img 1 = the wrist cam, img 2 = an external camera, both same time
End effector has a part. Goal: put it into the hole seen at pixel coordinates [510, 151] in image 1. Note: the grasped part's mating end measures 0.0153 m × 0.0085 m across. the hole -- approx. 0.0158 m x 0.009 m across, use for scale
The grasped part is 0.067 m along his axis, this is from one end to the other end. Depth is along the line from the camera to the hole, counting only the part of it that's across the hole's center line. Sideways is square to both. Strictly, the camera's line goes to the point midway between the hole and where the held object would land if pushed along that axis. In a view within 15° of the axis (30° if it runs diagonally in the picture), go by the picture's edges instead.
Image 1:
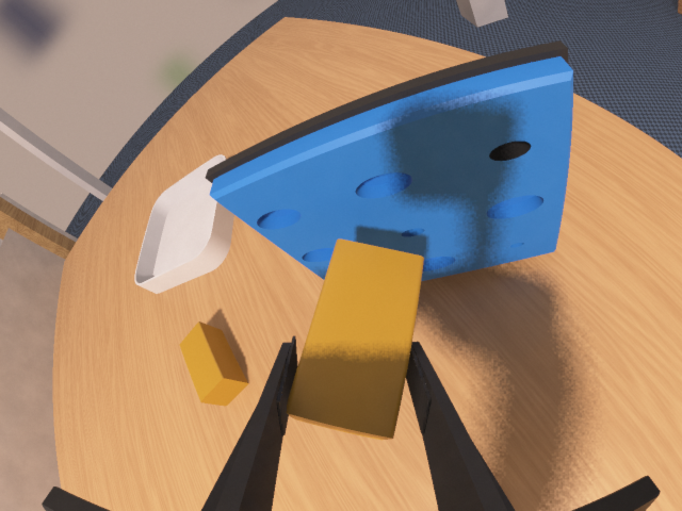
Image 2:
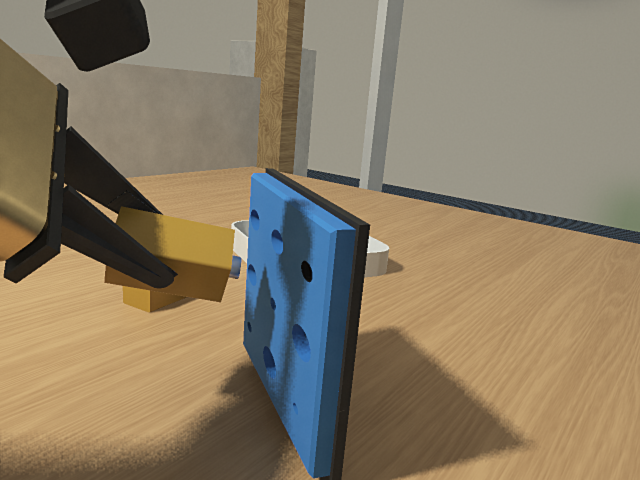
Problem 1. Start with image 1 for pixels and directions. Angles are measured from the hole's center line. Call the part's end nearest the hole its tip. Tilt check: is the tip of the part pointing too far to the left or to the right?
right
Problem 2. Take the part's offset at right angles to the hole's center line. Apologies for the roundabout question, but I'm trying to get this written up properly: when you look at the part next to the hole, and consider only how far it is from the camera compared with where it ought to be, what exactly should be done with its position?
Move it closer to the camera
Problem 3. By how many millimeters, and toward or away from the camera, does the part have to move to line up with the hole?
24 mm toward the camera.
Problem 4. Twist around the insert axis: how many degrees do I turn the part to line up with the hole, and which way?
28°, counterclockwise
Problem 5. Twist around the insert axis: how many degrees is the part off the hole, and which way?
28°, clockwise
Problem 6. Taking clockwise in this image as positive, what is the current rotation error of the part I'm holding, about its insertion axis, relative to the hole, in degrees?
+28°
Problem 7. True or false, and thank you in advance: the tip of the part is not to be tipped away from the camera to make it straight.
True
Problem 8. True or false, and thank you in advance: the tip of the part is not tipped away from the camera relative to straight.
False
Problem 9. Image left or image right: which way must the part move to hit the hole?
Image right
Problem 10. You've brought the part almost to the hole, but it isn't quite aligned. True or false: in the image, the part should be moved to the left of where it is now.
False
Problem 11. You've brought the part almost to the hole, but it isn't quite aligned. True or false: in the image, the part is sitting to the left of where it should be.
True
